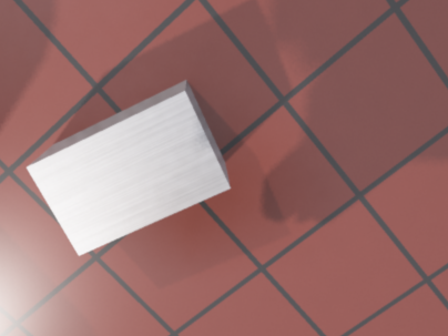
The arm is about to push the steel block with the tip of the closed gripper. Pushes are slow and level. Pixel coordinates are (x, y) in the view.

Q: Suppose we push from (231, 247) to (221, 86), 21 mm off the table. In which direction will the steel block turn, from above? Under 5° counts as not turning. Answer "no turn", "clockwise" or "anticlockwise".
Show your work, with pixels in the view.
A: In the view, it goes mostly up.
The center of mass is at (134, 164). Projected to the push's height, it's at (132, 168).
The push's line passes right of the center of mass.
Pushing up, right of the center of mass, turns it counterclockwise.
Answer: anticlockwise
